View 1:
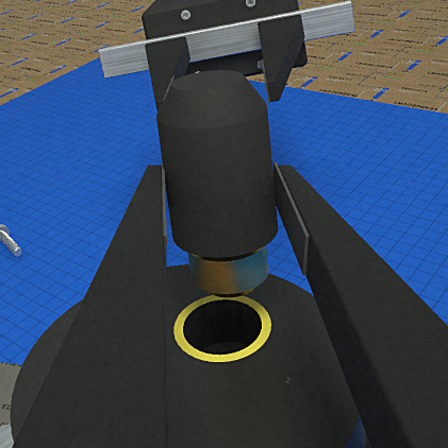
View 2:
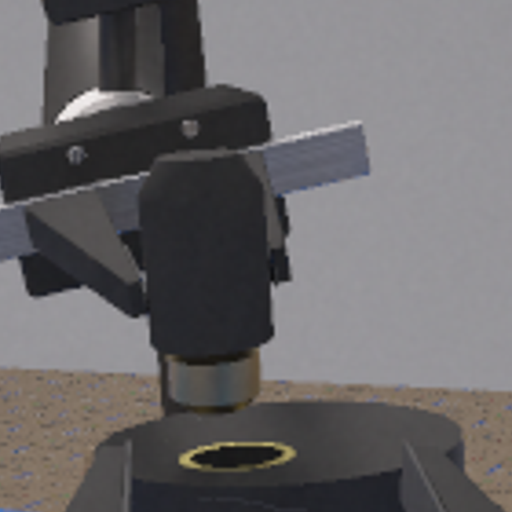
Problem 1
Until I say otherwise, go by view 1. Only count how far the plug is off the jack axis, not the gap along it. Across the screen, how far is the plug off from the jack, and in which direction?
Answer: 3.5 mm to the right
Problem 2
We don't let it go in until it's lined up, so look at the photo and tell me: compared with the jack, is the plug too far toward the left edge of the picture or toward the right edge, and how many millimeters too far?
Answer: Toward the right edge, 3.5 mm
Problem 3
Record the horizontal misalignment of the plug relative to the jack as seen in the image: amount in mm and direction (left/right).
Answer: 3.5 mm right
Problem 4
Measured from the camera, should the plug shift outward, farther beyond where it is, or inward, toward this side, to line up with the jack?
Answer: Inward
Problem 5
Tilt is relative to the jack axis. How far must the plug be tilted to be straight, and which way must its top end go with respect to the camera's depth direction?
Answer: 7 degrees, top end toward the camera
